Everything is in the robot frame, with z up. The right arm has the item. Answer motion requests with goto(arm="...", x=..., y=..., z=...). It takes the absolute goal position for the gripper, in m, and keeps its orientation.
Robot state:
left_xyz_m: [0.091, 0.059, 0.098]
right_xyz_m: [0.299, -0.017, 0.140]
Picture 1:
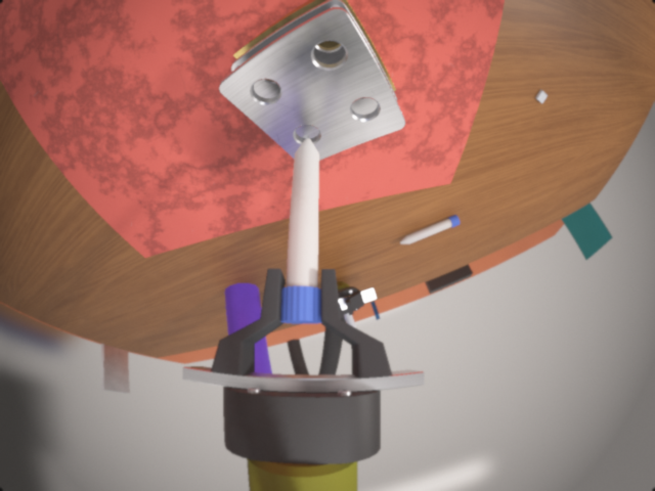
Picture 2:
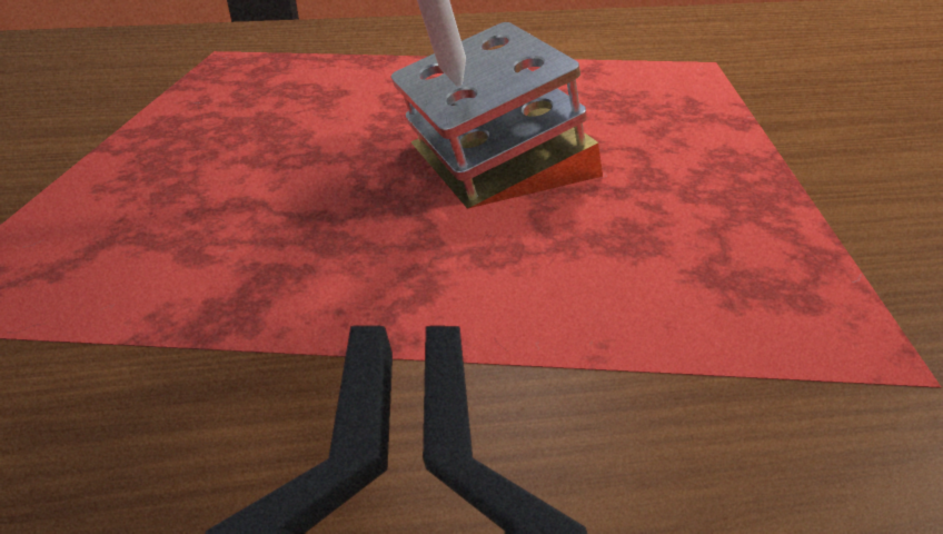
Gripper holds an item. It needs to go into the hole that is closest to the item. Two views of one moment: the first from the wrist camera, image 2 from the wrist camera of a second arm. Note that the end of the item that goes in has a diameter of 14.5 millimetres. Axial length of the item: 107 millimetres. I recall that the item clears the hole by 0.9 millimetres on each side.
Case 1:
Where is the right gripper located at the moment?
[0.299, -0.017, 0.140]
